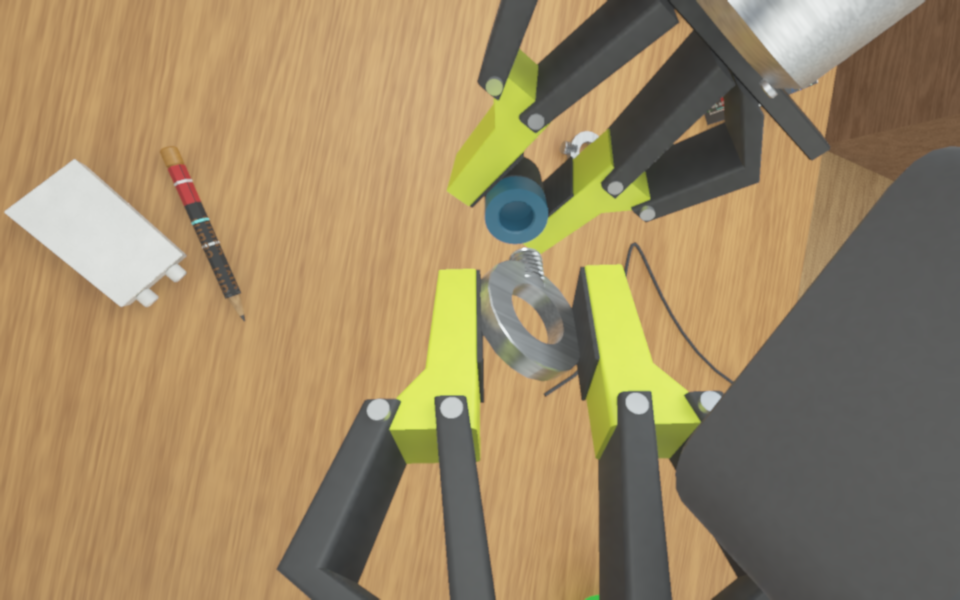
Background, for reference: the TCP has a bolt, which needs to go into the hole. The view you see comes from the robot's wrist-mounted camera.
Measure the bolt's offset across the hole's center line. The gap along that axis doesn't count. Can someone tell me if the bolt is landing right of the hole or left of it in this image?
It's landing right of it.
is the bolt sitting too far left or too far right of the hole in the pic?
too far right
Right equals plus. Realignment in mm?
-1 mm
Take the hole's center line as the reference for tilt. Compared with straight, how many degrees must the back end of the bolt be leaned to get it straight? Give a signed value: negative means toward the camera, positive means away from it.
-10°
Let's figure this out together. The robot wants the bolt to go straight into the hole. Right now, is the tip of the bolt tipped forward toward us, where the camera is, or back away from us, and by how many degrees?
Forward toward us, 10 degrees.
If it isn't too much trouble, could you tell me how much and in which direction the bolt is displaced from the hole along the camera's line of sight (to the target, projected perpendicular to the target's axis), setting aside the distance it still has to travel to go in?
1 mm away from the camera
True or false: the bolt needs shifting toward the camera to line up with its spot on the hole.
True
